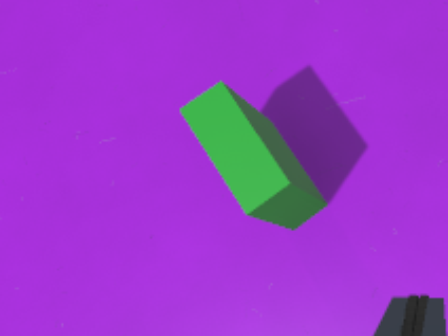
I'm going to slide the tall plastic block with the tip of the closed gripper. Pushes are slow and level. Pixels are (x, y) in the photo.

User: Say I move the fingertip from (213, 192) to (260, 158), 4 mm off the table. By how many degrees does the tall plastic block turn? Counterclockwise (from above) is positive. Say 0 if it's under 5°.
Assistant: -23
